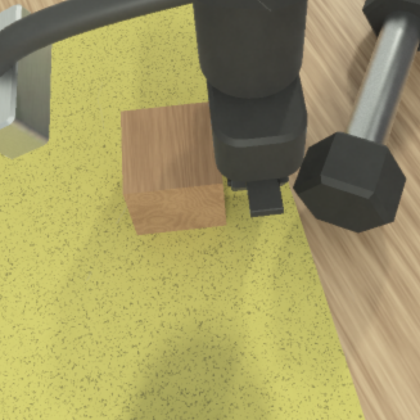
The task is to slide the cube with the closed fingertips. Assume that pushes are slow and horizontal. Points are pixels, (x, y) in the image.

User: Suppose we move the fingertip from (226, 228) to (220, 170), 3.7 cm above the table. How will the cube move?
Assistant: It slides, and turns counterclockwise by about 30° (seen from above).
